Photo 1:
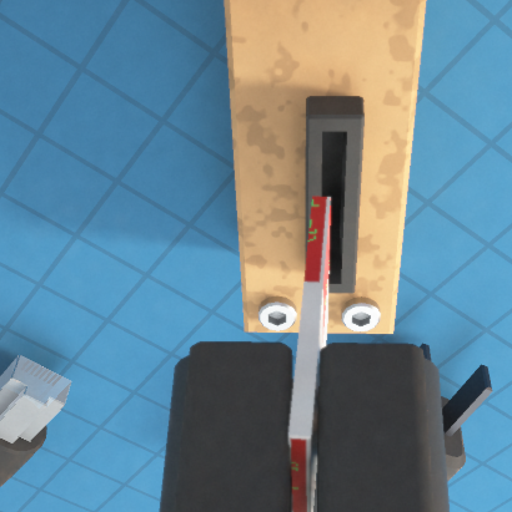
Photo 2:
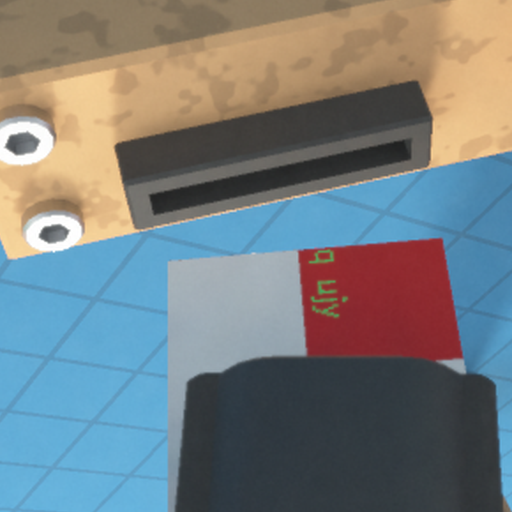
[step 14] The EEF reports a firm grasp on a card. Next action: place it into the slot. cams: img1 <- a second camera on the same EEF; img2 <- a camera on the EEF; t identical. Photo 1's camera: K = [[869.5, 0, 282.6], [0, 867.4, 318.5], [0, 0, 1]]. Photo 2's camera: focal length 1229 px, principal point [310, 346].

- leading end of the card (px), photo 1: [320, 264]
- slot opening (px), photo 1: [332, 213]
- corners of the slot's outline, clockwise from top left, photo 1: [322, 131], [347, 131], [341, 284], [319, 284]
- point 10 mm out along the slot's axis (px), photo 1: [333, 259]
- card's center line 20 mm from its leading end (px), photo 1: [309, 398]
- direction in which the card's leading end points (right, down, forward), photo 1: [0.09, -0.79, 0.61]
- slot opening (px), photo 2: [282, 176]
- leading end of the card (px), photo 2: [305, 255]
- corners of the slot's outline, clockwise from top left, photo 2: [148, 194], [412, 137], [411, 159], [153, 215]
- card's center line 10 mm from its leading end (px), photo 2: [313, 347]
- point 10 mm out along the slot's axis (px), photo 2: [308, 260]
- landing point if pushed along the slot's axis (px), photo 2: [278, 166]
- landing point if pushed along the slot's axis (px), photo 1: [320, 215]

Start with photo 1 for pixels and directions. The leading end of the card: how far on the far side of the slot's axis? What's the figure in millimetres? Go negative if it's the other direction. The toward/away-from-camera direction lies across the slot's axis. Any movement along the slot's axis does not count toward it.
0.3

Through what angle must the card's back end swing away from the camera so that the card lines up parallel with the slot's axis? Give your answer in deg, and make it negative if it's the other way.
-10
